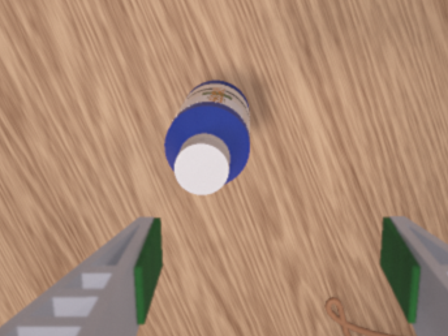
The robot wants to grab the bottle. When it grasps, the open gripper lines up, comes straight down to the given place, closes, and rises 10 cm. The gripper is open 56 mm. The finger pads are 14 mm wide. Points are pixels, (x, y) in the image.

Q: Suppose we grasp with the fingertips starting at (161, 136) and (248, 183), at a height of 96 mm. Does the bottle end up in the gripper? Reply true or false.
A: true
